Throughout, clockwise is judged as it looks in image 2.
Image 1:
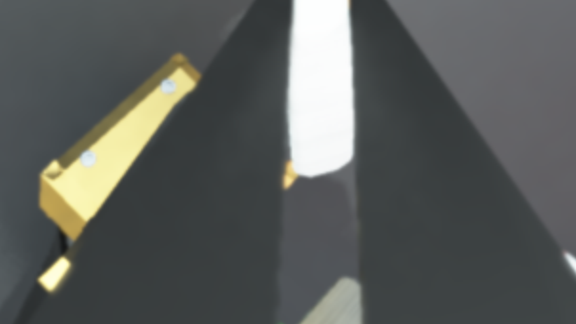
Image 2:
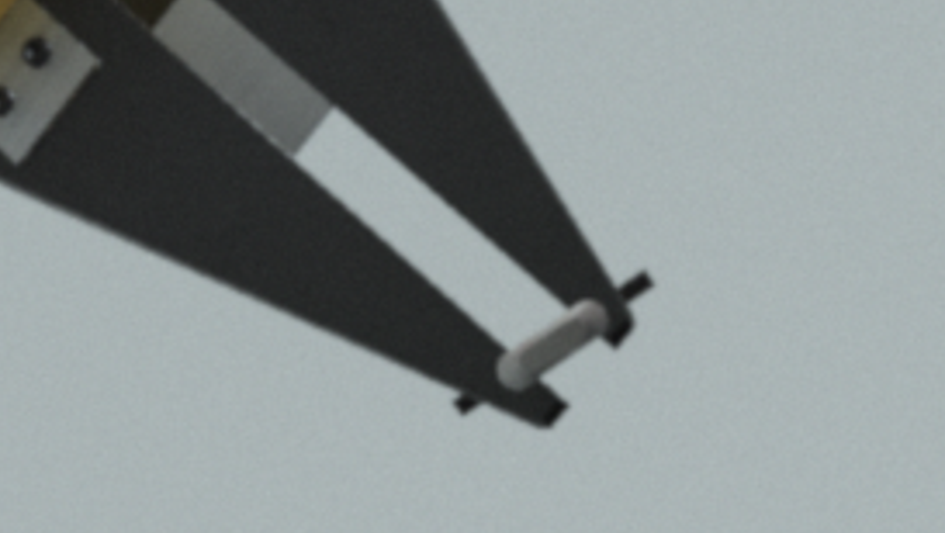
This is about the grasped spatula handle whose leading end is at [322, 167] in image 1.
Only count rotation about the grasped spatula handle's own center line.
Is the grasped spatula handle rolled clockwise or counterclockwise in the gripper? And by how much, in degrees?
16° clockwise

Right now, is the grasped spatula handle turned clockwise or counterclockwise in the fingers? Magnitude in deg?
16° clockwise

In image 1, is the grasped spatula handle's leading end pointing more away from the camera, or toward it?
Away
